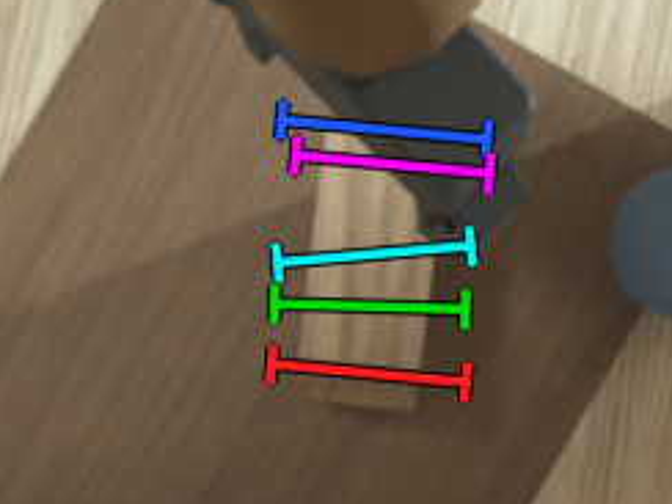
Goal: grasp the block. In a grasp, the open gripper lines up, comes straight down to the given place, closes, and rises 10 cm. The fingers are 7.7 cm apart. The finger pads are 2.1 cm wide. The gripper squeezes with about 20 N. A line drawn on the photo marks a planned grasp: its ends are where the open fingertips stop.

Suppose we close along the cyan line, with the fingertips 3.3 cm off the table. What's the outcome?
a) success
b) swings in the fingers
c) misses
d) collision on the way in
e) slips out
a
